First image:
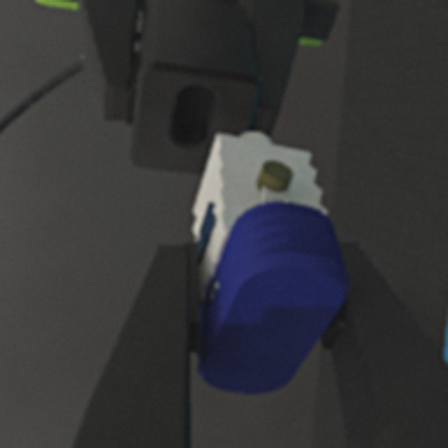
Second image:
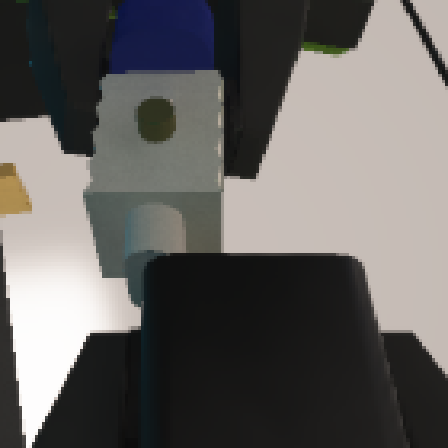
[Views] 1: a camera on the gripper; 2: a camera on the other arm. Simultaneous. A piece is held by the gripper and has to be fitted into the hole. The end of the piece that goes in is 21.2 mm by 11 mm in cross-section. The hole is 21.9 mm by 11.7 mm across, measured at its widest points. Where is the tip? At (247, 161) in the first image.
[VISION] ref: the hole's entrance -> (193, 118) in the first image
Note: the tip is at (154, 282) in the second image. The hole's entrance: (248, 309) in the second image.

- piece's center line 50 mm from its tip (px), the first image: (262, 296)
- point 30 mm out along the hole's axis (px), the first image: (196, 191)
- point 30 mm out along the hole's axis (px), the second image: (236, 192)
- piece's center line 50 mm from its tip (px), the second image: (166, 104)
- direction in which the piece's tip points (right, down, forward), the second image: [-0.05, 0.81, -0.58]
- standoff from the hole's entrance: 10 mm
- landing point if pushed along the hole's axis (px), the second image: (153, 327)
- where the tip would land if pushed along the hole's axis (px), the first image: (244, 138)
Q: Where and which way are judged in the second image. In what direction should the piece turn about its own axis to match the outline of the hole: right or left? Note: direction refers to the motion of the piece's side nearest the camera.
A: right
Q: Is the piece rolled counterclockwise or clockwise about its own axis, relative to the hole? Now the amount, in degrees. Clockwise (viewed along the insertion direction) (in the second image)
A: clockwise, 4 deg
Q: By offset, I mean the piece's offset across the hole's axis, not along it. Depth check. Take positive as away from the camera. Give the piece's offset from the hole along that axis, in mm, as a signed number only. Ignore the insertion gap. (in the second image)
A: +4
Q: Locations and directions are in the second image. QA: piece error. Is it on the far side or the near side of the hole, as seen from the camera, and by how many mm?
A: Far side, 4 mm
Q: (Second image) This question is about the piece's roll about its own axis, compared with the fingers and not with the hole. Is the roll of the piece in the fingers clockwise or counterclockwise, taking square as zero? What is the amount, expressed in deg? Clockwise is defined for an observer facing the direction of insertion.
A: clockwise, 14 deg
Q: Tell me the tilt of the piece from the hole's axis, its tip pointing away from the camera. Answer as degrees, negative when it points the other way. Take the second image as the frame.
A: 6
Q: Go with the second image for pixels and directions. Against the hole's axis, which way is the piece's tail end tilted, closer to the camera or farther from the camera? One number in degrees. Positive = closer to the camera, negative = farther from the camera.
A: 6
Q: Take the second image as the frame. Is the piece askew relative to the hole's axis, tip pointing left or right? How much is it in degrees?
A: left, 3 deg
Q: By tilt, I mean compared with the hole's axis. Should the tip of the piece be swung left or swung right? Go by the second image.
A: It should be swung right.
